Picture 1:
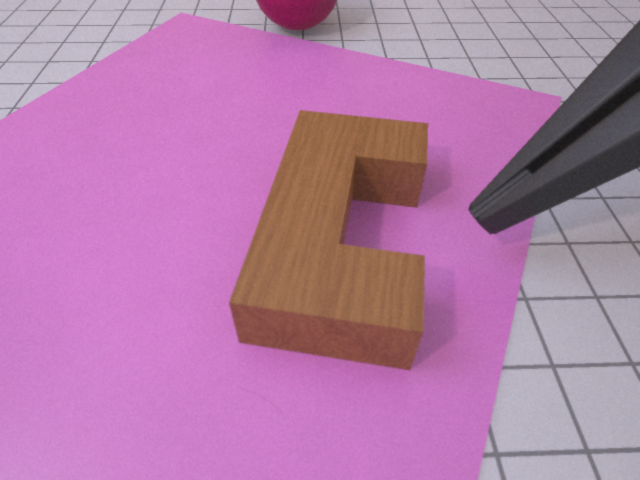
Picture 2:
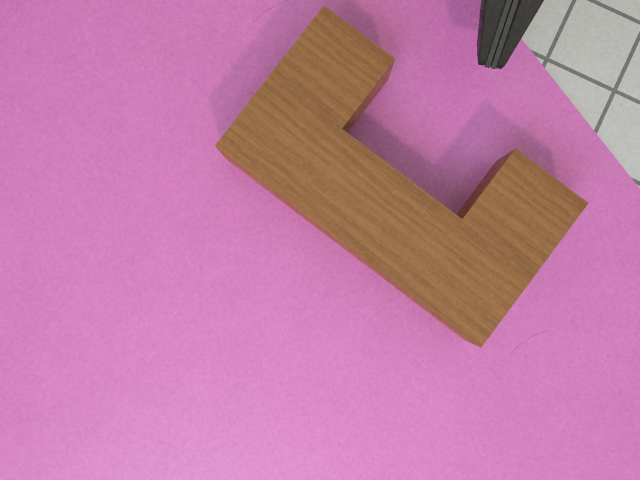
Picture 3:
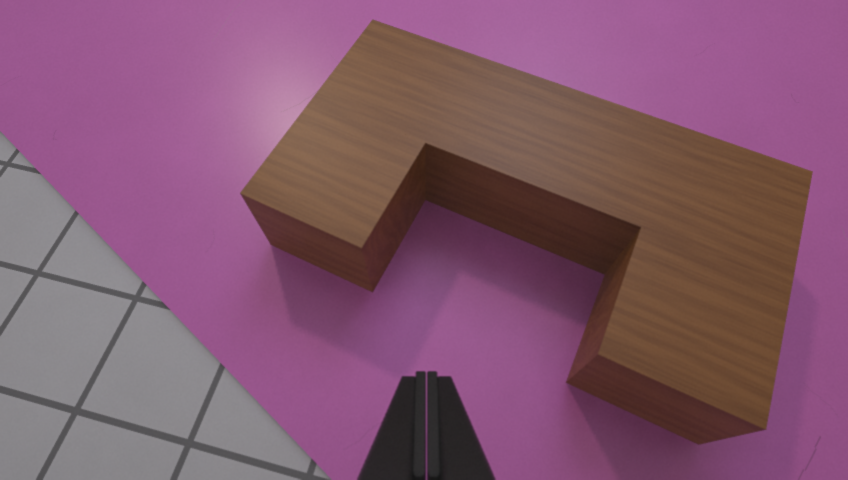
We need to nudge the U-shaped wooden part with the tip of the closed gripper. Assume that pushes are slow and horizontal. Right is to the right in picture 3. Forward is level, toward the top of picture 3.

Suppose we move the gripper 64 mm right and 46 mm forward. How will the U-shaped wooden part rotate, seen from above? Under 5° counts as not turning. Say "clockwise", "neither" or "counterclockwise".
counterclockwise

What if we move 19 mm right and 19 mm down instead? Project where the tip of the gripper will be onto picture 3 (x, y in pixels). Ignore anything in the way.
[515, 416]

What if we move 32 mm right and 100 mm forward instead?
[545, 16]
